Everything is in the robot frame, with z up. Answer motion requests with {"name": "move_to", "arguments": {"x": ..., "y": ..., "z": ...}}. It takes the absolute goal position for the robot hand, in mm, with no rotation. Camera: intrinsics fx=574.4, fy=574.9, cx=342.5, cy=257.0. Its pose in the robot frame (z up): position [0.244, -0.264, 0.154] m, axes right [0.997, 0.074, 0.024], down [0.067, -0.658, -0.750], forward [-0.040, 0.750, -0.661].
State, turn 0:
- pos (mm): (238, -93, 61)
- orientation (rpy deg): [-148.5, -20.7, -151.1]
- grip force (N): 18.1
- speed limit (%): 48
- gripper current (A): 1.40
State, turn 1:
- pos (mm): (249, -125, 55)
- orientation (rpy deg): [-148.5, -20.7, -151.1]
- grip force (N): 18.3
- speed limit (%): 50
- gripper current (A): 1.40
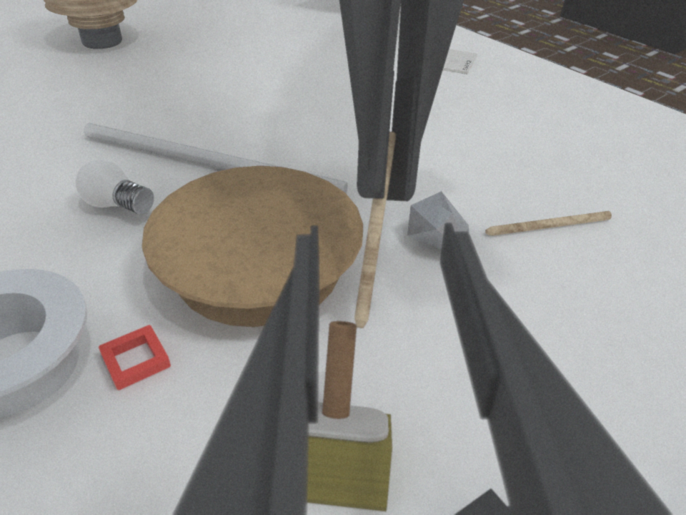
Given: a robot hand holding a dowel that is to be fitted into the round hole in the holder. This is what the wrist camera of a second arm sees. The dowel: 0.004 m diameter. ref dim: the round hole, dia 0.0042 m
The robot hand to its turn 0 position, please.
{"name": "move_to", "arguments": {"x": 238, "y": -93, "z": 61}}
